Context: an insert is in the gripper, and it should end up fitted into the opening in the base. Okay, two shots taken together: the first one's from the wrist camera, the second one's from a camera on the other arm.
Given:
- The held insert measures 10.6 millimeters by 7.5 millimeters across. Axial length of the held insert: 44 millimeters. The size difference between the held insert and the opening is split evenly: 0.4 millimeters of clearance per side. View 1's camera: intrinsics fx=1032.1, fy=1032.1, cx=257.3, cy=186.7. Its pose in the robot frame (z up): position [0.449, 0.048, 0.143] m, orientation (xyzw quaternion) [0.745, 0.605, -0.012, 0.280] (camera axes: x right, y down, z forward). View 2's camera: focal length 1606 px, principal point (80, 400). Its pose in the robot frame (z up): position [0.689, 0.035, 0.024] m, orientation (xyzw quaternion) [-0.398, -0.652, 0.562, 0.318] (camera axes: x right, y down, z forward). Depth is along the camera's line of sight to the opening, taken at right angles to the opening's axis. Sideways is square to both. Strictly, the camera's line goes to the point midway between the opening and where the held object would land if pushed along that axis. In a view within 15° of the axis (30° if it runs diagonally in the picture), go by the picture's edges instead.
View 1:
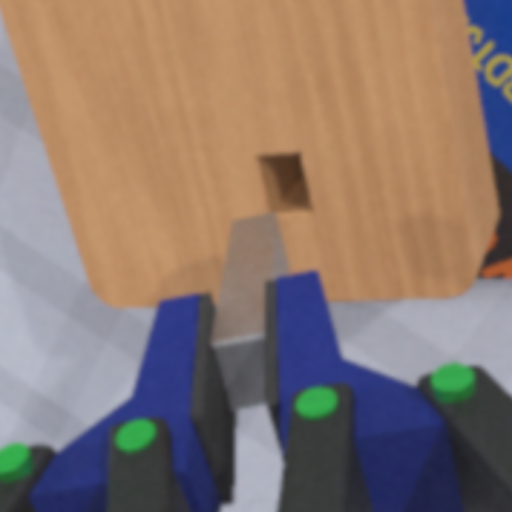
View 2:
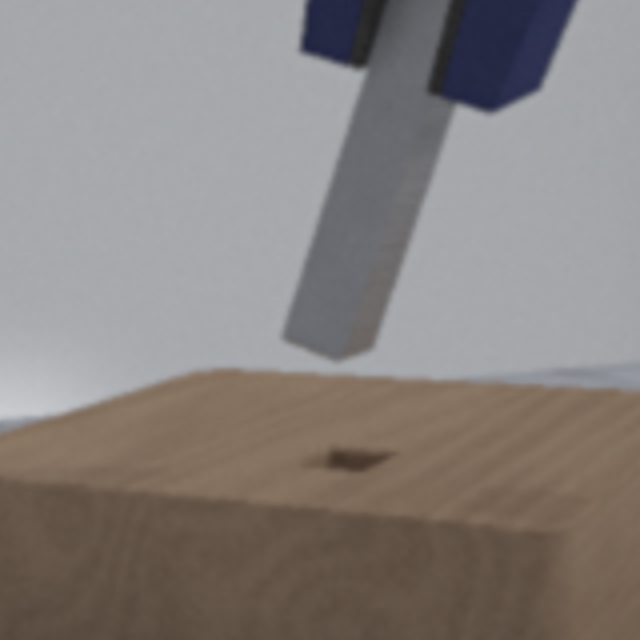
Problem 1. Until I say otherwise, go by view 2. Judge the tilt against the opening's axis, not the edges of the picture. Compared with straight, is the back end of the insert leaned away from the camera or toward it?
Toward the camera
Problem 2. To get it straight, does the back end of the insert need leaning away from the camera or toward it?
Away from the camera
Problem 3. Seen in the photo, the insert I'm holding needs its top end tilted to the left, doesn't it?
Yes
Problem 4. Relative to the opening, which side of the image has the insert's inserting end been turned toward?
Left
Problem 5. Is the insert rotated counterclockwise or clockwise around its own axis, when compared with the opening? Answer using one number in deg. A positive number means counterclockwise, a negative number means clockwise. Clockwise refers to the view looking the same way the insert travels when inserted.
0
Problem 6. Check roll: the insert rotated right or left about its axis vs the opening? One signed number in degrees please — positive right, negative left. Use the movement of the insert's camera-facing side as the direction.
0
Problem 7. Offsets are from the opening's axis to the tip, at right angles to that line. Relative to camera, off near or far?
Near
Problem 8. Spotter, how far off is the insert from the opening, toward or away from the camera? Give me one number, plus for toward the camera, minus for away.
+4.2 mm
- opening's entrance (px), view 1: (284, 185)
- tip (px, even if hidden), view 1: (261, 243)
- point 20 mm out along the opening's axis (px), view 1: (243, 233)
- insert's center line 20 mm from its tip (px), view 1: (255, 294)
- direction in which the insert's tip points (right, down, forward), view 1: [0.04, -0.34, 0.94]
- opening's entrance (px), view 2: (345, 458)
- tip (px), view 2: (326, 346)
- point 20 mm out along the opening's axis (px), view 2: (344, 291)
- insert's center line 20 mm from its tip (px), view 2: (381, 180)
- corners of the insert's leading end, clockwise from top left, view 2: (284, 341), (317, 331), (367, 352), (336, 362)
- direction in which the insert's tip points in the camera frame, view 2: [-0.26, 0.91, 0.31]
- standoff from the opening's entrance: 14.0 mm
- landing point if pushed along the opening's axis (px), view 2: (327, 466)
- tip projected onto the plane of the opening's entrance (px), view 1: (288, 208)
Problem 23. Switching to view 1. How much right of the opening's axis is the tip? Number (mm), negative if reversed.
3.3
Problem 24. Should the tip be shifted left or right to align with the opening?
left
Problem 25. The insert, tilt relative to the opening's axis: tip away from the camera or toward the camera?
away
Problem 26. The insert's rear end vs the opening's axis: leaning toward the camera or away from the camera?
toward
